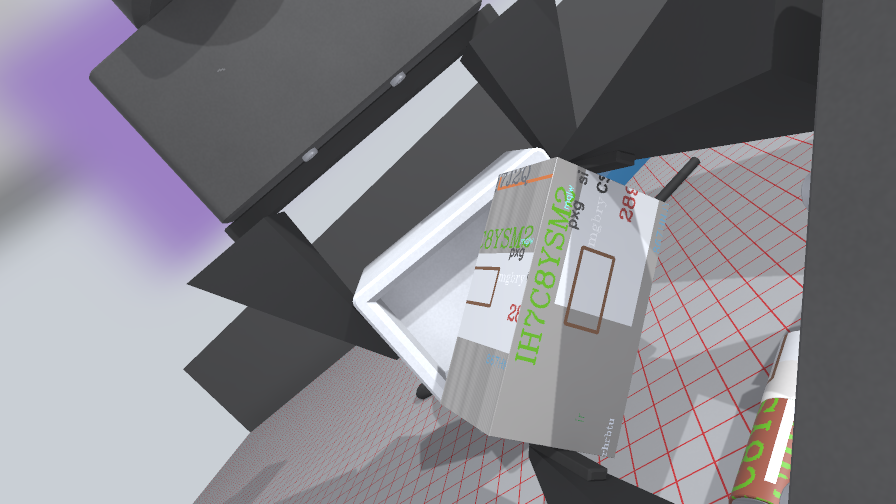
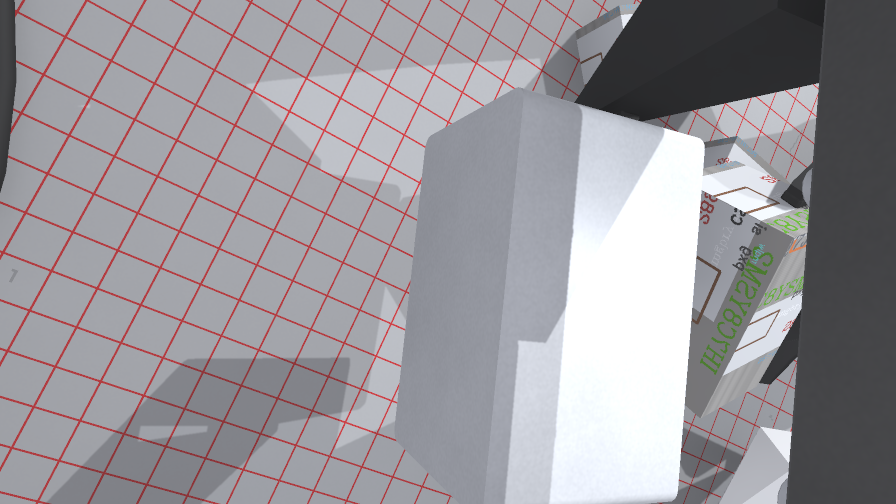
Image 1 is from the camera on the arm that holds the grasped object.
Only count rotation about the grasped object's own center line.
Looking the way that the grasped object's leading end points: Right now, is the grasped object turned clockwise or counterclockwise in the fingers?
Clockwise
